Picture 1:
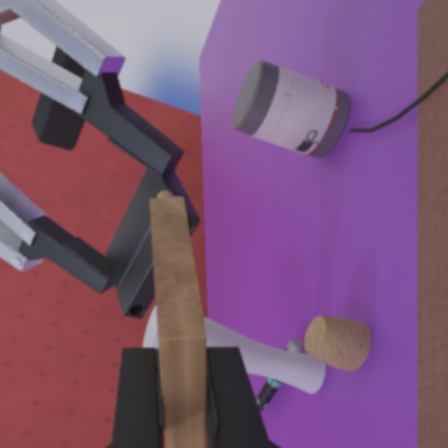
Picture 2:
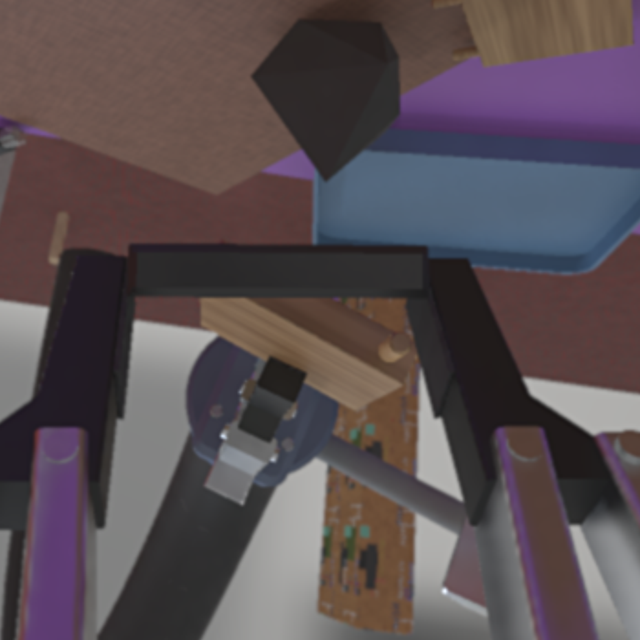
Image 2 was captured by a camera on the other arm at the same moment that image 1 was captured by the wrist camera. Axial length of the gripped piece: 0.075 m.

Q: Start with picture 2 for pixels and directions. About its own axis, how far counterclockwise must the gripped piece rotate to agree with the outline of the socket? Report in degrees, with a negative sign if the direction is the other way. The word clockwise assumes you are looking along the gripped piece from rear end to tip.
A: -28.9
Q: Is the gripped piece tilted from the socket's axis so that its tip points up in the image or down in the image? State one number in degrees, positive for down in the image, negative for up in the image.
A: -13.1
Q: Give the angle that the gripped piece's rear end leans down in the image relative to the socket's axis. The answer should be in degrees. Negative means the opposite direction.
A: 13.1
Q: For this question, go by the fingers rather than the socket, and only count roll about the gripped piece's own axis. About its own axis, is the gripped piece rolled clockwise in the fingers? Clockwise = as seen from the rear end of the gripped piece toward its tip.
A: no
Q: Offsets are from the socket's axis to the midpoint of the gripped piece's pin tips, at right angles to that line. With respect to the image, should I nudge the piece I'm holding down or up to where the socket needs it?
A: up
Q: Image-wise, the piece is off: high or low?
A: Low
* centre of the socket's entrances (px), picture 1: (159, 271)
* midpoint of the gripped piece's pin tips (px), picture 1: (167, 250)
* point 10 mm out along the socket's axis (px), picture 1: (166, 289)
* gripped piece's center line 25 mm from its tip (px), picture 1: (172, 294)
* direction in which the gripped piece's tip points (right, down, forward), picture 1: [-0.03, -0.64, 0.77]
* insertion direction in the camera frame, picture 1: [-0.24, -0.69, 0.68]
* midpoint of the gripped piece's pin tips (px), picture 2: (317, 297)
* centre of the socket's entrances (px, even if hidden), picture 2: (262, 276)
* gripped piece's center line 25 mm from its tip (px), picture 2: (303, 320)
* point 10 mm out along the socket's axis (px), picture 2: (259, 277)
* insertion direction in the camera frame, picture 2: [0.04, -0.10, -0.99]
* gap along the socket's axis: 4.7 mm
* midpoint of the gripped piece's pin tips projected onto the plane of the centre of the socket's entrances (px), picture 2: (320, 297)
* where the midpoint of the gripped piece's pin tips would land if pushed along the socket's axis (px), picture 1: (164, 242)
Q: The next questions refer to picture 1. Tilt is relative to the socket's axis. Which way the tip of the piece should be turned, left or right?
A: It should be turned to the left.
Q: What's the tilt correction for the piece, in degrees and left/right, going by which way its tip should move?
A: 9.4° left
